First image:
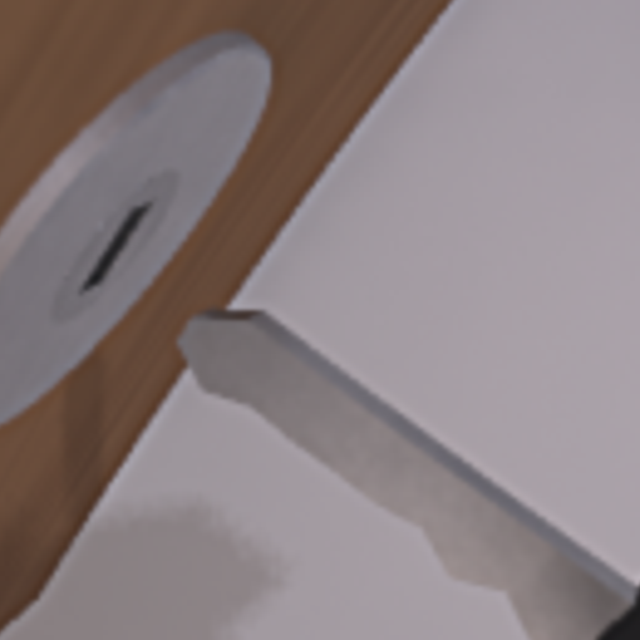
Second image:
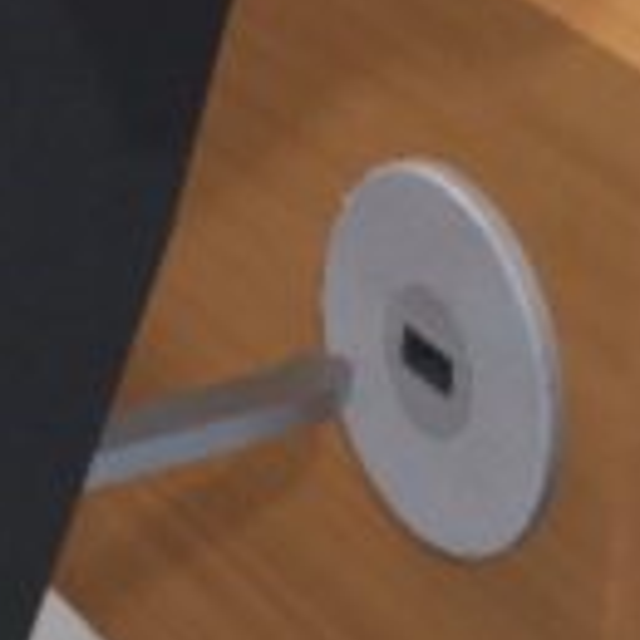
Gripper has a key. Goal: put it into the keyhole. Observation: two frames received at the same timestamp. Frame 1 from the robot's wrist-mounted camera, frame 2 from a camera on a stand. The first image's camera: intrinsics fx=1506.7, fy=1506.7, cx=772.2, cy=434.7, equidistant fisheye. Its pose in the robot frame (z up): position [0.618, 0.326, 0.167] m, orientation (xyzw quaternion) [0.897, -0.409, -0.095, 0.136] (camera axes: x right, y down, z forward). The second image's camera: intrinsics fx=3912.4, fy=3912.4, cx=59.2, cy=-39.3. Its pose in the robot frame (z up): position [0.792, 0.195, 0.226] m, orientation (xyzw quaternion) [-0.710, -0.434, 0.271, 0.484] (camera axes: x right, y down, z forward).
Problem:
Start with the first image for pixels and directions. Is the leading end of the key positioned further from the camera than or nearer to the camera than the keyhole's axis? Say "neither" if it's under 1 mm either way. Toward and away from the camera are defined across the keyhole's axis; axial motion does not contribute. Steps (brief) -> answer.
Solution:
The first image: leading end at [192, 325], keyhole at [115, 246]
The second image: leading end at [345, 375], keyhole at [427, 361]
Let g be the gap along the axis, d the offset away from the first image's camera, and s the offset downward in the first image
s ≈ 0.6 mm
In the first image it looks 6.9 mm out along the axis: 0.97 g + 0.25 d = 6.9
In the second image it looks -0.5 mm across the axis (down is positive): 0.49 d - 0.87 s = -0.5
Solving: g = 7.1 mm, d = 0.0 mm
=> neither
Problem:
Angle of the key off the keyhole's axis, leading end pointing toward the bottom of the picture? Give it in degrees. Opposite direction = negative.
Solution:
3
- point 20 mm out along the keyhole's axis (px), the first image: [356, 449]
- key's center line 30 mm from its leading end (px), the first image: [578, 611]
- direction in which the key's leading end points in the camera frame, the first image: [-0.79, -0.59, -0.15]
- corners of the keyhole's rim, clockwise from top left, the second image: [404, 322], [454, 361], [451, 401], [401, 361]
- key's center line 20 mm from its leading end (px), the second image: [122, 436]
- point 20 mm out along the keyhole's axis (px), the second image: [202, 416]
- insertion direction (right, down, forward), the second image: [0.88, -0.16, 0.45]
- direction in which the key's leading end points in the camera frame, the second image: [0.85, -0.17, 0.49]
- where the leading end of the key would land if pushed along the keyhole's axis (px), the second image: [423, 356]
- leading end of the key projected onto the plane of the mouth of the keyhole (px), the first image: [109, 254]
